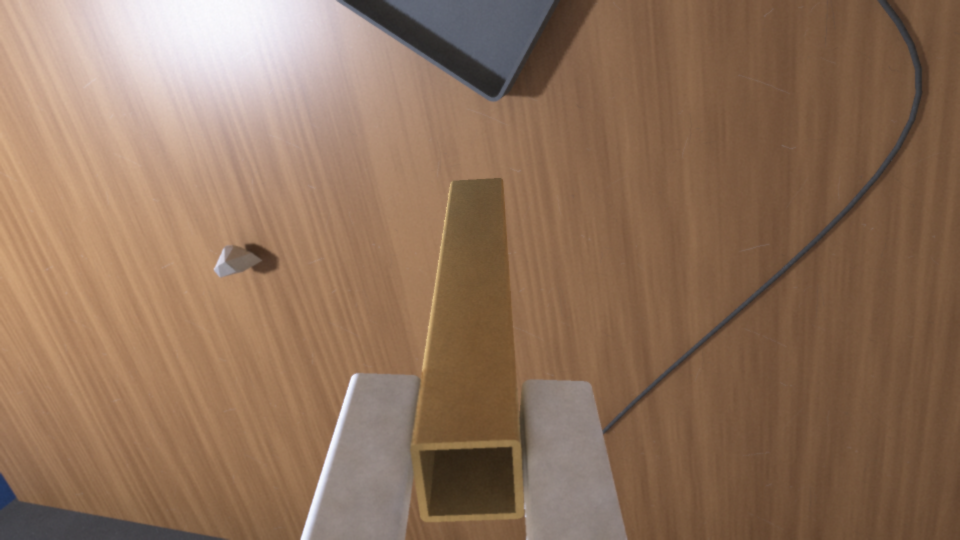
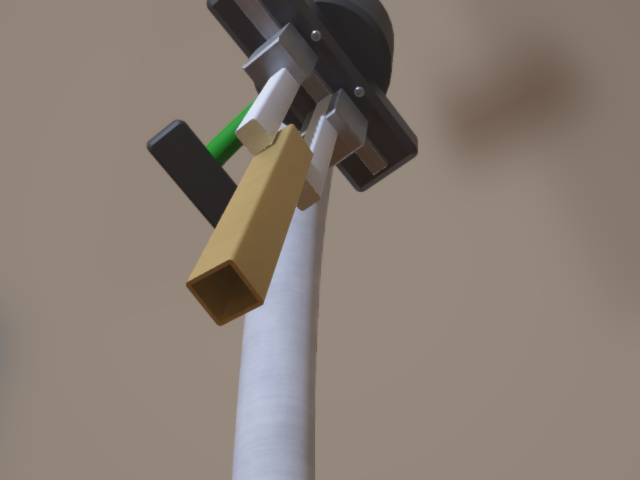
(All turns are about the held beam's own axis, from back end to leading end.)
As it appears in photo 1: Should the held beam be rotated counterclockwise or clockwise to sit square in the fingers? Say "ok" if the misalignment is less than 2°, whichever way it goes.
clockwise
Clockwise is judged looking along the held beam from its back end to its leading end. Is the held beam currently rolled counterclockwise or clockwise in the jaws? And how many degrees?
counterclockwise, 5.7°
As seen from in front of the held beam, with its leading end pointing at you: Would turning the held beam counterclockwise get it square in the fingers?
yes
